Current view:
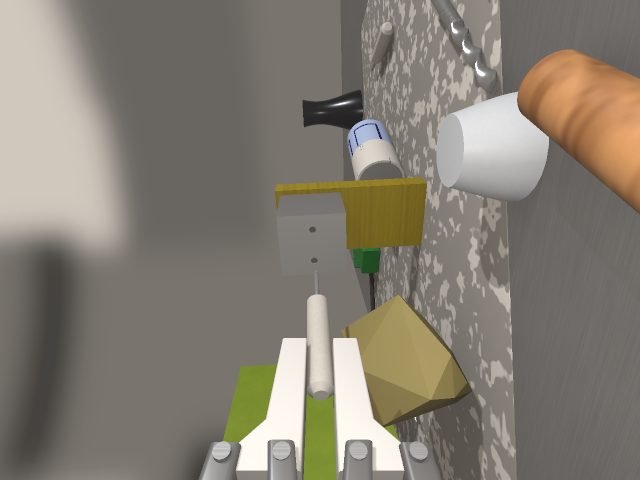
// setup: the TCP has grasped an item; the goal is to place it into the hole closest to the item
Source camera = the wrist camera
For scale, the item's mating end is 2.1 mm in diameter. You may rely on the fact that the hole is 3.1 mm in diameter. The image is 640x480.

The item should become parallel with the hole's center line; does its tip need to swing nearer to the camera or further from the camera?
further

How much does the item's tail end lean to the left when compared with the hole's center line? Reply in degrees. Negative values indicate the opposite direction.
0.7

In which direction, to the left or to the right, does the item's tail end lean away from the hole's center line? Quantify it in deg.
0.7° left
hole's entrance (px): [314, 260]
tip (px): [316, 270]
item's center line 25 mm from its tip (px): [317, 304]
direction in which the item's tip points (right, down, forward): [-0.03, -0.51, 0.86]
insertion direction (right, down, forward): [-0.04, -0.44, 0.90]
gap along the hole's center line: 9 mm
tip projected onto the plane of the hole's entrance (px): [315, 261]
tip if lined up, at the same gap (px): [314, 269]
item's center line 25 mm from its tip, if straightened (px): [318, 300]
